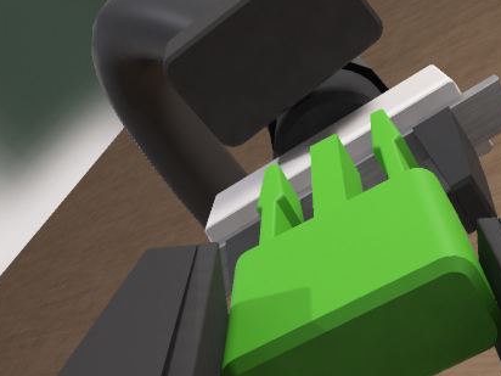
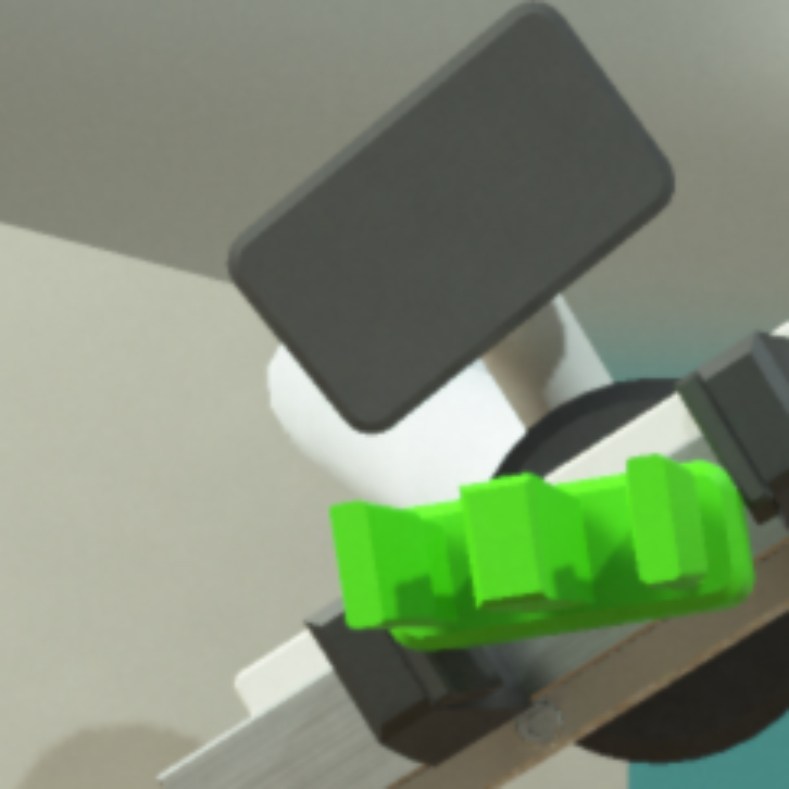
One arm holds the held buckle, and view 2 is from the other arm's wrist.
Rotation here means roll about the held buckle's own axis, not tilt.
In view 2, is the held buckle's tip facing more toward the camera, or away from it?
toward
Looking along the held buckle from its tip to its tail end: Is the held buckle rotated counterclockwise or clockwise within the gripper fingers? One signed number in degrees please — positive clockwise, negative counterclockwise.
23
